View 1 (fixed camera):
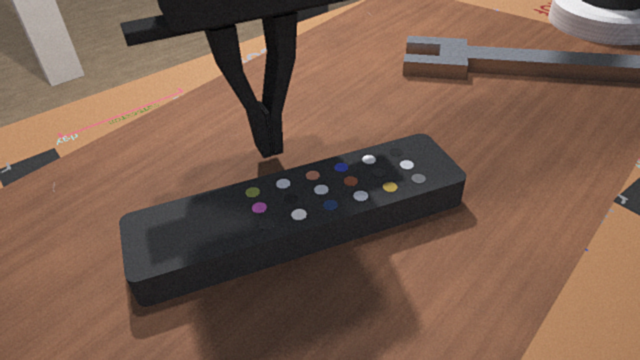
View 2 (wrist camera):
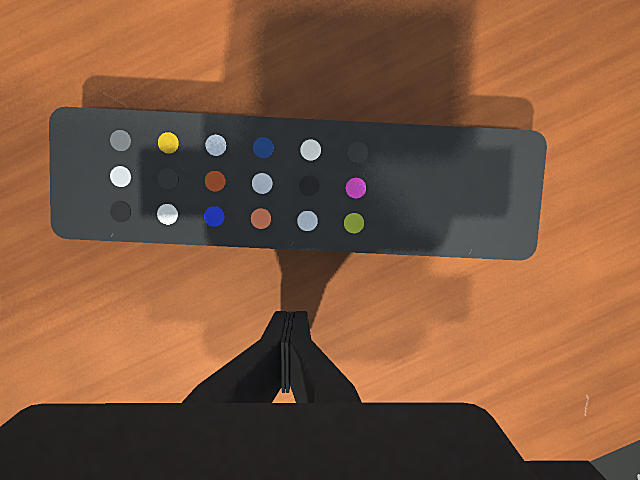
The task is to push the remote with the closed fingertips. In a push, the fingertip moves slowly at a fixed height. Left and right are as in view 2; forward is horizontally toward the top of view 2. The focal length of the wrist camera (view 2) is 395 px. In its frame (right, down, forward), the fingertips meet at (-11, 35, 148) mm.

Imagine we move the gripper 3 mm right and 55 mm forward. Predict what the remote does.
It slides along with almost no turn.

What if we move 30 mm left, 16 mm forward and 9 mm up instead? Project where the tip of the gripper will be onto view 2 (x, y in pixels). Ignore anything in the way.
(201, 296)

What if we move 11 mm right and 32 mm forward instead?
(319, 248)

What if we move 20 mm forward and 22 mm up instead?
(285, 292)
